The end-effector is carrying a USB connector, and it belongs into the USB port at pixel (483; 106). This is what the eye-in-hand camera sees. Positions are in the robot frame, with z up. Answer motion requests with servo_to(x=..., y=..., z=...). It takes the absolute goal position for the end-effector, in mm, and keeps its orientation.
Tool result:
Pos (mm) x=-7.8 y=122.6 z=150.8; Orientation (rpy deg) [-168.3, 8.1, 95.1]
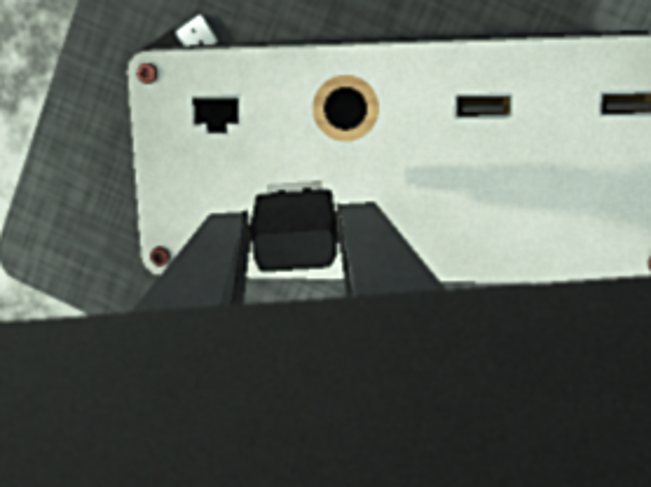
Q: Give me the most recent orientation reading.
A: [-168.3, 8.1, 95.1]
